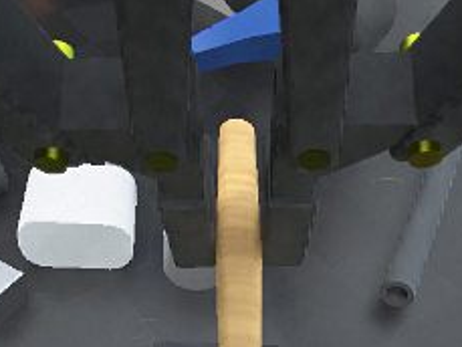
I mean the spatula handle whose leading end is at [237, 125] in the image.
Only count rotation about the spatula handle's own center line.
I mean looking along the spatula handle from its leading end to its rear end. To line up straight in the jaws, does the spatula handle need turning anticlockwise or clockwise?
clockwise

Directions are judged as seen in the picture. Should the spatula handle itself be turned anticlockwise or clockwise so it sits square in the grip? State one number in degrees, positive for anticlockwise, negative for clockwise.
8

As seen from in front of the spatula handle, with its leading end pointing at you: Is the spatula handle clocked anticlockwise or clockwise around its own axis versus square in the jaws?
anticlockwise
